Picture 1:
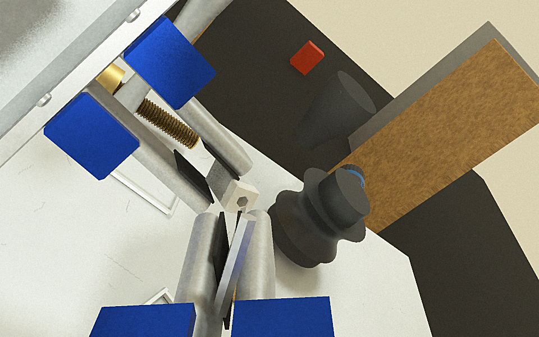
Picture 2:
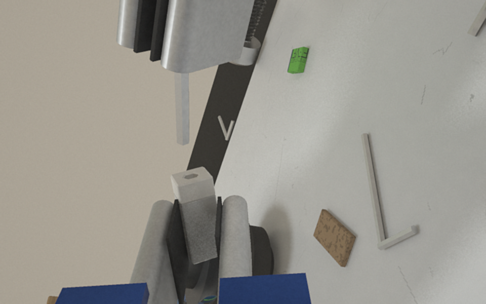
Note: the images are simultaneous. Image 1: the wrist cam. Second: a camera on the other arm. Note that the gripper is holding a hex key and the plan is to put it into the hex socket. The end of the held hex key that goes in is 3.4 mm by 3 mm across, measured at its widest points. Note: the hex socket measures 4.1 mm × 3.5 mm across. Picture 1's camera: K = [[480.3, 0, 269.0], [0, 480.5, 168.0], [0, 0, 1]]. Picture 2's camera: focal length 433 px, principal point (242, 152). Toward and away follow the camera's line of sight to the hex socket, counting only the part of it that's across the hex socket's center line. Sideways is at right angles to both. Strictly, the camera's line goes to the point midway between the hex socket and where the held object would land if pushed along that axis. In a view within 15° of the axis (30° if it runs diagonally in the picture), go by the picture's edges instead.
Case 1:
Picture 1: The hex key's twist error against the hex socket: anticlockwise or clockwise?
The twist error is anticlockwise.
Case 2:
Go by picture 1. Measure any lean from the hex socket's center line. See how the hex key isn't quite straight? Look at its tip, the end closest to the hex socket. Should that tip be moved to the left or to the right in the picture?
Left
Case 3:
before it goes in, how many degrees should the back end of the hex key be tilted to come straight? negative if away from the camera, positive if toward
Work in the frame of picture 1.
-23°
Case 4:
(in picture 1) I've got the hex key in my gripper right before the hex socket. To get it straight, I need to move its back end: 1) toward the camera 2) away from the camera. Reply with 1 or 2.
2
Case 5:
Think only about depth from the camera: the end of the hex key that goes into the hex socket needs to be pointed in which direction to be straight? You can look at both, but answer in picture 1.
Toward the camera
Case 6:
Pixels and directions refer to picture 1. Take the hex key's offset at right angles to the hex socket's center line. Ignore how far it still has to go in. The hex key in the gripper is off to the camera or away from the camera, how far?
To the camera, 4.3 mm.
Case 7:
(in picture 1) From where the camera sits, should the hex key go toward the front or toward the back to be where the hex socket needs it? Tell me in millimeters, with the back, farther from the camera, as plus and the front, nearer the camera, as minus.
+4.3 mm
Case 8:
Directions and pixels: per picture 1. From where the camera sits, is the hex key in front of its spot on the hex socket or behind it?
in front
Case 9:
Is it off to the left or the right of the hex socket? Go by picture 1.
left
